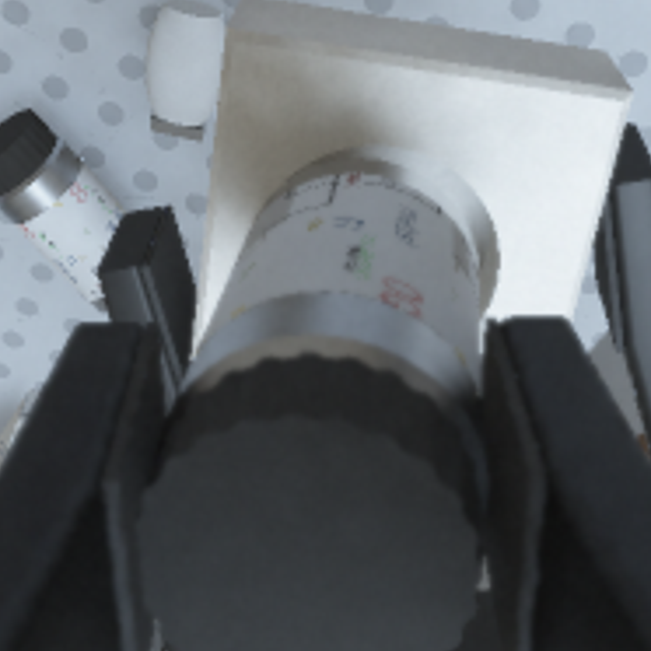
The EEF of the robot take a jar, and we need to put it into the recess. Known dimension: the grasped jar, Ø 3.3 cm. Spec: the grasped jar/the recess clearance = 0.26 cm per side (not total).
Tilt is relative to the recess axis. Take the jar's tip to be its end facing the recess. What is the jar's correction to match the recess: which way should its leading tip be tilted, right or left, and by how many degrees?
Left, 3 degrees

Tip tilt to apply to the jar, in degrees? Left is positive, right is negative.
+3°

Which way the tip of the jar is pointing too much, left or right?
It points too much to the right.

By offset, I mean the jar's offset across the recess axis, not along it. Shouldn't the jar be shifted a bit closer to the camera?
No

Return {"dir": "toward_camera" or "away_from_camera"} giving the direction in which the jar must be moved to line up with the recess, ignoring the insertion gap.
{"dir": "away_from_camera"}

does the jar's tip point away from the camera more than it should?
yes

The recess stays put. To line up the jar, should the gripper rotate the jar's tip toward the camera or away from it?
Rotate the tip 2° toward the camera.

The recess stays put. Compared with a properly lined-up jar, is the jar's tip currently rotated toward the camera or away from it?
The tip is rotated 2° away from the camera.

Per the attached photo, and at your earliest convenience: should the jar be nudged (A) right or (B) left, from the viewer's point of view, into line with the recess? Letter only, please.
A

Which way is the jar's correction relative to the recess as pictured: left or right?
Right

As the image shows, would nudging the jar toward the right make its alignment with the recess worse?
No
